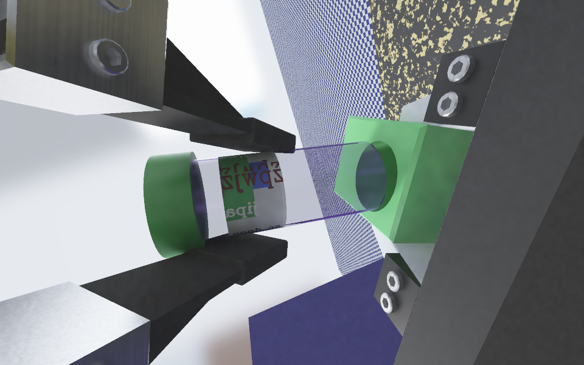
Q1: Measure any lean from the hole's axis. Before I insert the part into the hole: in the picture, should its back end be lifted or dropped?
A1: Lifted

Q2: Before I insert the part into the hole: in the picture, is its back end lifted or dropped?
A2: Dropped

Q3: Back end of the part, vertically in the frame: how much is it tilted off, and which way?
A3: 12°, down
